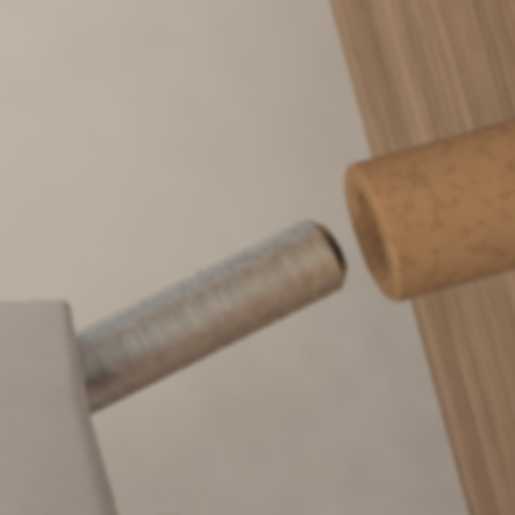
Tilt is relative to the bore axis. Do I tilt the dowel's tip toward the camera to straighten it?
Yes.
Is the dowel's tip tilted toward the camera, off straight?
No.
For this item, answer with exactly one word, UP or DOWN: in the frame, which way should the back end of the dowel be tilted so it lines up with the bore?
UP
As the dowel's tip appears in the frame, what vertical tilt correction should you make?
Tip tilted down
